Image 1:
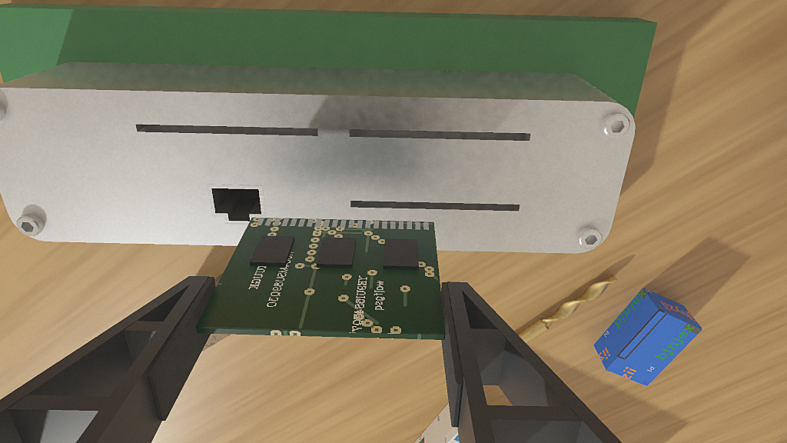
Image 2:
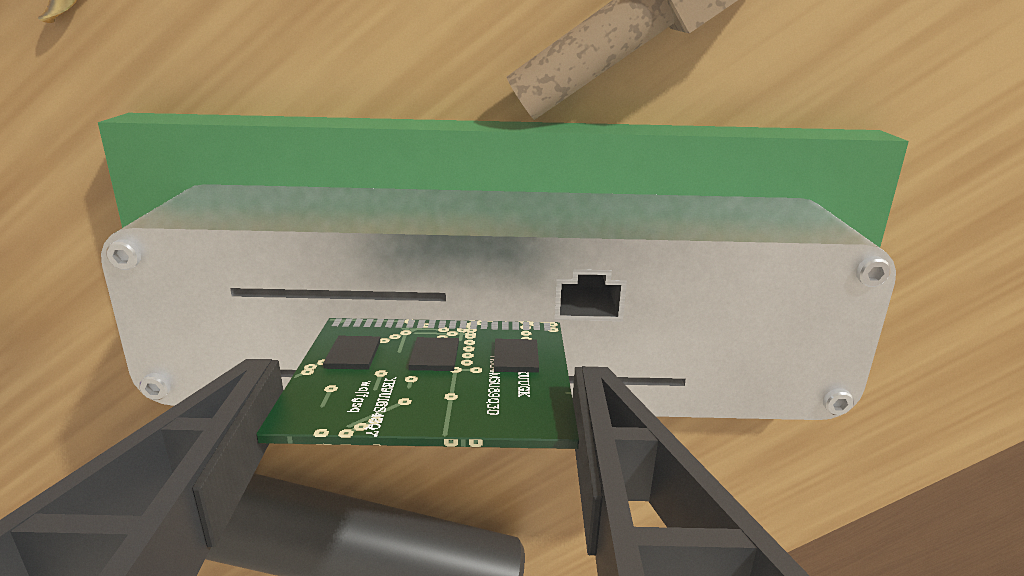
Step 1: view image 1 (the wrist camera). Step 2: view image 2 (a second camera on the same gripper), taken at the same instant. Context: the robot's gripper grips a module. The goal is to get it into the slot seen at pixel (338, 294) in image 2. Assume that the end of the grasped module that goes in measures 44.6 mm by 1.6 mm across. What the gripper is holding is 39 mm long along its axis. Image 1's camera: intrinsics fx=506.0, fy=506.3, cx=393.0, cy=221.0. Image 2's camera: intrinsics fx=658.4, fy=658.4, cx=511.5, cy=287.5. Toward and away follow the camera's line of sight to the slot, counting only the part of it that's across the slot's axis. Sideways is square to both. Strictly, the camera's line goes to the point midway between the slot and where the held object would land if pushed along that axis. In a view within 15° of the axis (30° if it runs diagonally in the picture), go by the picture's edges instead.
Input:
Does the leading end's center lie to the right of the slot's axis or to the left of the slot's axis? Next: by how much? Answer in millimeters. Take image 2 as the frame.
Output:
22 mm right

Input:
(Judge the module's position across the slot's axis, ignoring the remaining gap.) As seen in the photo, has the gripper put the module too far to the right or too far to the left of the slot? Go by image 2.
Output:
It has put it too far to the right.

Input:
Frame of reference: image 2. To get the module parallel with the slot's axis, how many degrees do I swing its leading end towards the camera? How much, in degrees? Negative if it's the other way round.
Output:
3

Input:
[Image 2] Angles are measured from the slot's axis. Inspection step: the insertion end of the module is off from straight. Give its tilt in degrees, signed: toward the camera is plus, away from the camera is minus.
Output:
-3°

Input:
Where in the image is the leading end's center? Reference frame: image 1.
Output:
(343, 221)

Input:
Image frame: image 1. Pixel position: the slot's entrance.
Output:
(435, 205)

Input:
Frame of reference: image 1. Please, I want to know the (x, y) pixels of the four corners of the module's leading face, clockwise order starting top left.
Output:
(253, 216), (432, 221), (432, 227), (254, 222)

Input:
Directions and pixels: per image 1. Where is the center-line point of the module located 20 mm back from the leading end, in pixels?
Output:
(333, 269)

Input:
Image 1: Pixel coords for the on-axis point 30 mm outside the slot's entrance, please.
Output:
(444, 267)

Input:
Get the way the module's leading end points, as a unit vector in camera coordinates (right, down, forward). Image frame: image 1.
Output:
[0.02, -0.51, 0.86]

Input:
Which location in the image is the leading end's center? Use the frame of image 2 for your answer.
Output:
(444, 323)

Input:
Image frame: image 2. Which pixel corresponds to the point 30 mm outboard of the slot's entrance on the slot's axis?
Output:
(293, 370)

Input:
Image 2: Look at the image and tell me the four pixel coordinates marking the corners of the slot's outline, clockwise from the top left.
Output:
(230, 288), (445, 292), (445, 301), (231, 296)

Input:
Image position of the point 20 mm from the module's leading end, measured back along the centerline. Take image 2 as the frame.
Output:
(433, 373)

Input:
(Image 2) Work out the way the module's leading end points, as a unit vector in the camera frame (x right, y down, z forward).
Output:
[0.00, -0.37, 0.93]

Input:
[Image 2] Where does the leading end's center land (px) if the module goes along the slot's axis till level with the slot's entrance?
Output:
(450, 299)

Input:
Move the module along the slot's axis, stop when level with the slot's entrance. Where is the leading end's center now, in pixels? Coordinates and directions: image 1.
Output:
(347, 202)

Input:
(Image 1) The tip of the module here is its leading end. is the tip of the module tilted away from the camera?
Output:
no

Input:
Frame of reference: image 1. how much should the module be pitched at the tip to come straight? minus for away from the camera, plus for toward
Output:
-3°
